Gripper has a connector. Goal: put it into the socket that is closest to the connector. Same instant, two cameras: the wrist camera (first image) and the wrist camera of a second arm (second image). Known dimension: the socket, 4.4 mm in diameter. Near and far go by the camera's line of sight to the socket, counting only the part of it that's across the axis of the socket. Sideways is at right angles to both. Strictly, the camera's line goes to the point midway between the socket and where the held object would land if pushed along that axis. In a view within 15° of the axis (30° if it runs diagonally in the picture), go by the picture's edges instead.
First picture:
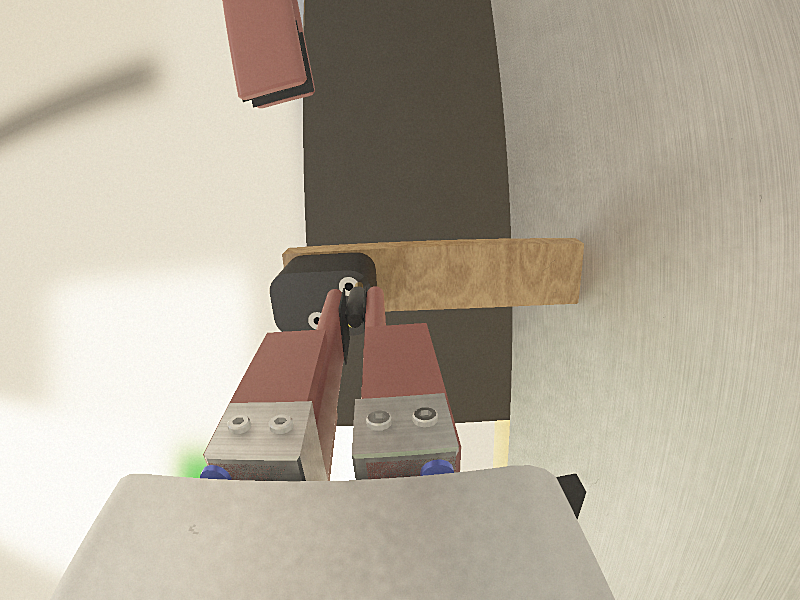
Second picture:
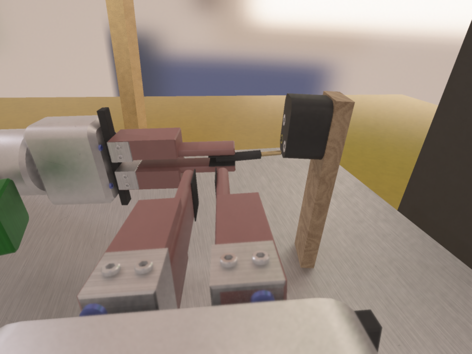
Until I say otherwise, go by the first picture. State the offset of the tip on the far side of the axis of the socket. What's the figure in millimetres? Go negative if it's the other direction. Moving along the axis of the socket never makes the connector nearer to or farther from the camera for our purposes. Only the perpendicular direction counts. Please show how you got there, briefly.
The first picture: tip at (359, 285), socket at (348, 286)
The second picture: tip at (281, 152), socket at (284, 146)
Let g be the gap along the axis, d the offset away from the first picture's camera, and s the offset to the right in the first picture
s ≈ 4.5 mm
In the first picture it looks -2.0 mm out along the axis: 0.37 g + 0.93 d - 0.03 s = -2.0
In the second picture it looks 2.3 mm out along the axis: 0.98 g + 0.12 d + 0.12 s = 2.3
Solving: g = 2.1 mm, d = -2.9 mm
Final answer: -2.9
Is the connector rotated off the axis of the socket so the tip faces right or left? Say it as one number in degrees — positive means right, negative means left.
-2
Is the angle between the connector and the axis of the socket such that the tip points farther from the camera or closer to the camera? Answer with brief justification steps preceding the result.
If it were straight, the connector would be seen about 21° from end-on
It's seen about 13° from end-on
Its tail end leans 21 - 13 = 8° closer to the camera, so its tip points farther from the camera
Final answer: Farther
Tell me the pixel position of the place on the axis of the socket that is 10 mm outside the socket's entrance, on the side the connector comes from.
(346, 294)
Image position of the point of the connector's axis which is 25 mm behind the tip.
(357, 298)
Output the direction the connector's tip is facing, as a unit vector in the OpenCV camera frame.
[-0.07, -0.25, 0.97]
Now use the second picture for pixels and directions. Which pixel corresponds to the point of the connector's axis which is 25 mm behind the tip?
(252, 155)
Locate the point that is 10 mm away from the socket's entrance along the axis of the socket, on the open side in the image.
(272, 145)
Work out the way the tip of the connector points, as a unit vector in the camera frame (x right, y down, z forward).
[0.99, -0.10, 0.08]
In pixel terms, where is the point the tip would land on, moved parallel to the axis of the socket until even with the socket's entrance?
(283, 152)
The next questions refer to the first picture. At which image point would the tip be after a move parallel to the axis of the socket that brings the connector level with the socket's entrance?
(359, 284)
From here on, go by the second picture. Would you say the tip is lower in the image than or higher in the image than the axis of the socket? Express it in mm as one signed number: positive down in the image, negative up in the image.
+5.2
